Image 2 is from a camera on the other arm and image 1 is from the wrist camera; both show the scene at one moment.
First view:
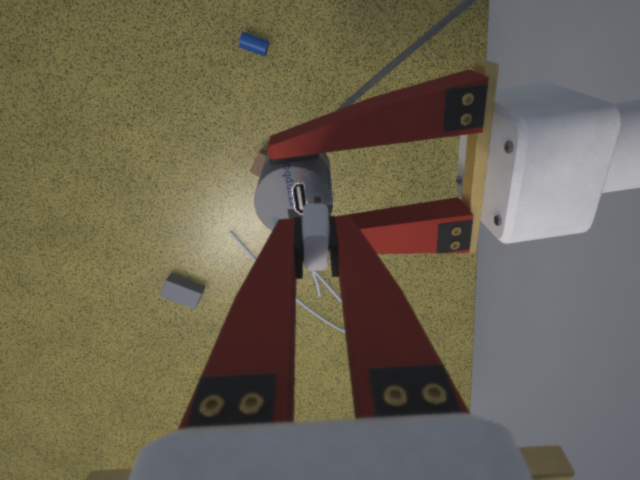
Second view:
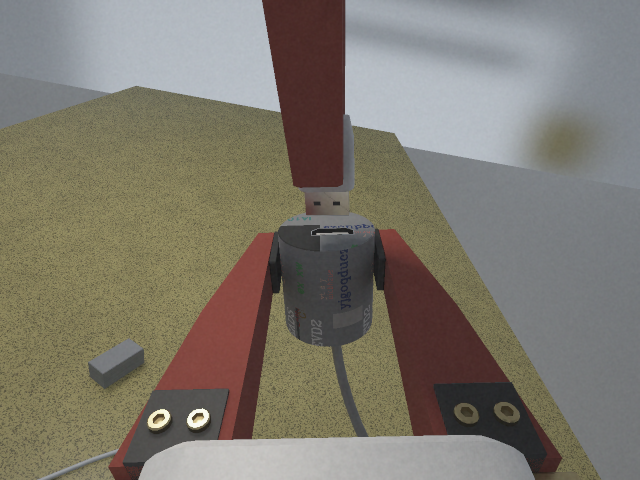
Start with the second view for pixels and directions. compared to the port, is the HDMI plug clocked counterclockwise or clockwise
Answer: clockwise
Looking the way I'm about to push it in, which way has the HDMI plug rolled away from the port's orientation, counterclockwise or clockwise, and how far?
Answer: Clockwise, 7°.
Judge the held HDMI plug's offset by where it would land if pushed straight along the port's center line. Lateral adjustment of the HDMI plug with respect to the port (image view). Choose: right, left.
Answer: Right
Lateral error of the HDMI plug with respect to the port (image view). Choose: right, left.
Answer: Left
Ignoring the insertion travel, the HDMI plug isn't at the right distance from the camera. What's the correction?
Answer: Move it farther from the camera.
